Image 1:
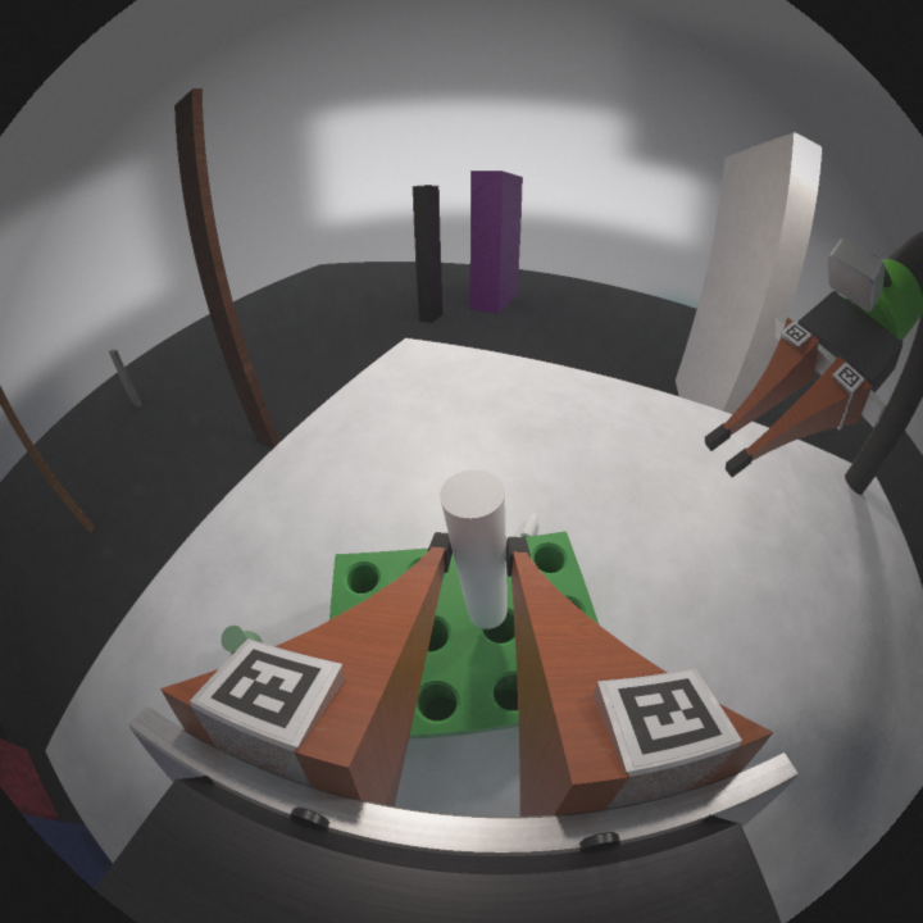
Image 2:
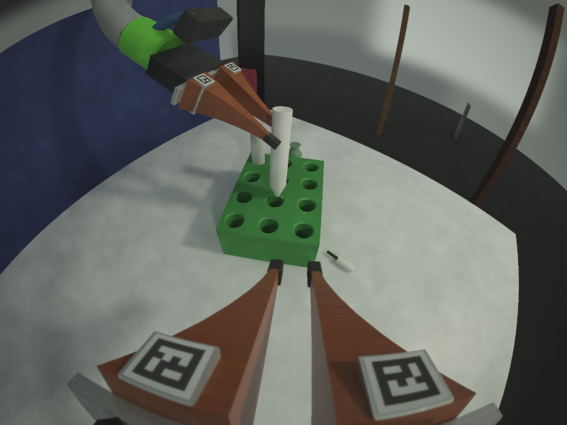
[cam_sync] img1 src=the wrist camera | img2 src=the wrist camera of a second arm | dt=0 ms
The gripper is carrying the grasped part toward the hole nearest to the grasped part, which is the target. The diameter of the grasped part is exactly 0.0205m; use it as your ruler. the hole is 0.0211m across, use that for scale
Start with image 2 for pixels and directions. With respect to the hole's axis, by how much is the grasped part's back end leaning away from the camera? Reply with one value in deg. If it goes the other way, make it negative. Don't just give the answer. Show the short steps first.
Leading end at [277, 195]
50 mm back along its center line: [279, 161]
If it were straight, that would be at [277, 163]
The difference has a component of 2.4 px away from the camera
At about 0.51 px/mm, that's 2.4 / 0.51 = 4.7 mm
Its back end leans asin(4.7 / 50) = 5° that way, so its leading end points towards the camera
Final answer: 5
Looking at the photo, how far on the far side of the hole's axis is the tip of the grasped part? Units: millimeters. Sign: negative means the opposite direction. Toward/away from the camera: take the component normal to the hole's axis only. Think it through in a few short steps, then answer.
Image 2: leading end at [277, 195], hole at [274, 200]
Image 1: leading end at [488, 623], hole at [500, 625]
Let g be the gap along the axis, d the offset away from image 2's camera, and s the offset to the right in image 2
s ≈ 3.0 mm
In image 2 it looks 5.6 mm out along the axis: 0.71 g + 0.71 d - 0.01 s = 5.6
In image 1 it looks -0.2 mm out along the axis: 0.36 g - 0.51 d + 0.78 s = -0.2
Solving: g = 1.7 mm, d = 6.2 mm
Final answer: 6.2
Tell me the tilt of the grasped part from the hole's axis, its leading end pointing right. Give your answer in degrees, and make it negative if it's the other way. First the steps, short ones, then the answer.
Leading end at [277, 195]
50 mm back along its center line: [279, 161]
If it were straight, that would be at [277, 163]
The difference has a component of 1.6 px right
At about 0.88 px/mm, that's 1.6 / 0.88 = 1.8 mm
Its back end leans asin(1.8 / 50) = 2° that way, so its leading end points left
Final answer: -2
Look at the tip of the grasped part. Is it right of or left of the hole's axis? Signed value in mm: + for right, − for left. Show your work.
Leading end at [277, 195], hole at [274, 200]
Gap along the axis ≈ 1.7 mm
Pushed straight in, it lands at [277, 196]
Its miss has a component of 2.4 px right
Scale that way ≈ 0.79 px/mm
Offset = 2.4 / 0.79 = 3.0 mm
Final answer: 3.0
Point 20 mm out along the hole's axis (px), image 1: [503, 612]
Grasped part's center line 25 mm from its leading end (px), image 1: [486, 606]
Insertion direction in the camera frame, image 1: [0.01, 0.73, 0.68]
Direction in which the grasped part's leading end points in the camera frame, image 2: [-0.07, 0.74, 0.67]
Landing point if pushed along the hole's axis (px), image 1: [488, 624]
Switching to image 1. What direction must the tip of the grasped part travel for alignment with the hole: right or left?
Right
